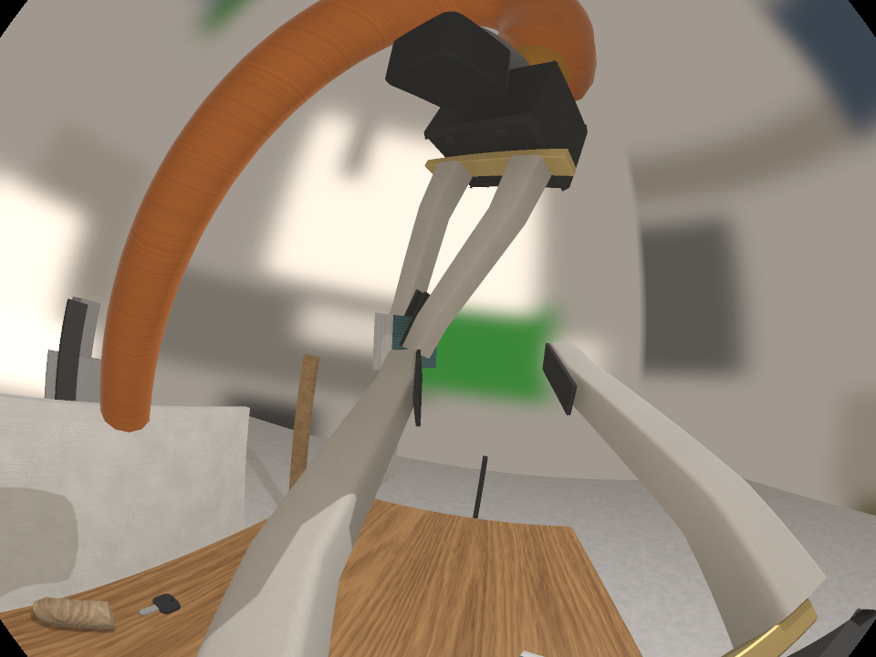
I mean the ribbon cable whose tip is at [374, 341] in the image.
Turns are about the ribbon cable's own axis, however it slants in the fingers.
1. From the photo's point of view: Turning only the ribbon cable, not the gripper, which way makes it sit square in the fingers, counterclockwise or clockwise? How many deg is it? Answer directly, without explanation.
Clockwise, 15°
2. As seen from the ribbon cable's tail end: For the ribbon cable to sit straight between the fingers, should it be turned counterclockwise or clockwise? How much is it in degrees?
Counterclockwise, 15°
